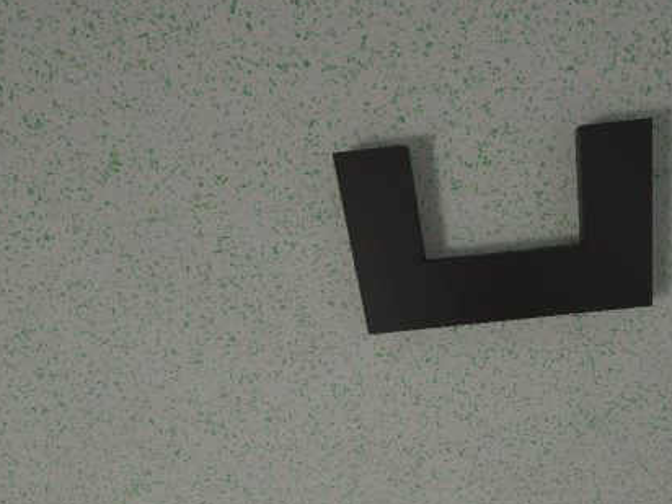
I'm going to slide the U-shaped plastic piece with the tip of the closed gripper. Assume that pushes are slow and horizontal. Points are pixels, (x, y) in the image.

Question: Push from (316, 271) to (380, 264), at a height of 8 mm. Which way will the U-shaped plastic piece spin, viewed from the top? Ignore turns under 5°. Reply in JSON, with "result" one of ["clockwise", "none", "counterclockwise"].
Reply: {"result": "none"}
